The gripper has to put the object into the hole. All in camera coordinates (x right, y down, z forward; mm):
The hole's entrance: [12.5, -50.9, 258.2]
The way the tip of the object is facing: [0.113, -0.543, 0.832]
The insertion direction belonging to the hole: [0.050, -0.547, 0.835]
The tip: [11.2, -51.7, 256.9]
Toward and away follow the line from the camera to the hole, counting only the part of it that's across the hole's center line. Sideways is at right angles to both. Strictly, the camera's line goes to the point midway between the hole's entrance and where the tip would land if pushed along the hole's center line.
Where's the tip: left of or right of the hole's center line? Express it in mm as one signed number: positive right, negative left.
-1.2
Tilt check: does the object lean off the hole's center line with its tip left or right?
right
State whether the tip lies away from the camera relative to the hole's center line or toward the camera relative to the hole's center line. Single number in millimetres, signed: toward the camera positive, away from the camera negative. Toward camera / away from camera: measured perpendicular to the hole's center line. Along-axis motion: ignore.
1.4
